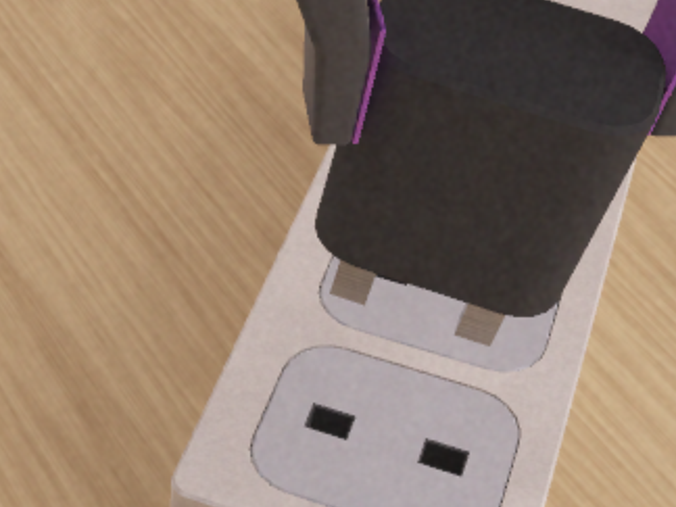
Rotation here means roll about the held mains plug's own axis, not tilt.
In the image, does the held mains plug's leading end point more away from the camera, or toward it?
away
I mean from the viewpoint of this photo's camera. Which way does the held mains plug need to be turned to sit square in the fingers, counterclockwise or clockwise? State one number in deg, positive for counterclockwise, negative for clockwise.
24
